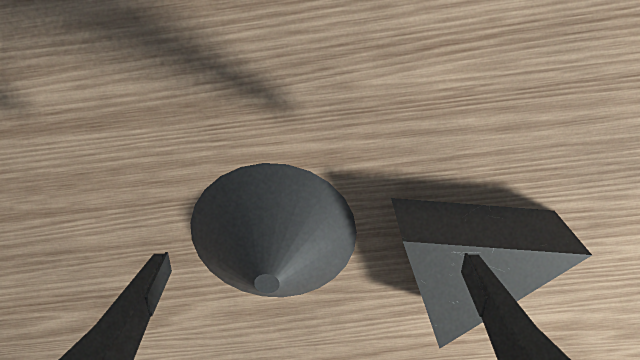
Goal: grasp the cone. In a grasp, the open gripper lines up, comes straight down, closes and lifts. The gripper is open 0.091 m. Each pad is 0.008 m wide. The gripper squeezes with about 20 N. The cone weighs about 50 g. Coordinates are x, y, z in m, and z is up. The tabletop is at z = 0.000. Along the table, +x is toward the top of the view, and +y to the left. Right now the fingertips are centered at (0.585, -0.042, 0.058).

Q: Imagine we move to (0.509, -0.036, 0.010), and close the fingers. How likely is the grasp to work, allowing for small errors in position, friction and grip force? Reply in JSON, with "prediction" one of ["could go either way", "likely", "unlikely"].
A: {"prediction": "unlikely"}

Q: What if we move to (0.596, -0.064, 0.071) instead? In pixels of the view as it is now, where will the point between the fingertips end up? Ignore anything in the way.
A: (398, 260)

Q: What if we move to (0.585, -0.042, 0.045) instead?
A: (316, 237)

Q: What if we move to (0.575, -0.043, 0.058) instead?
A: (320, 286)
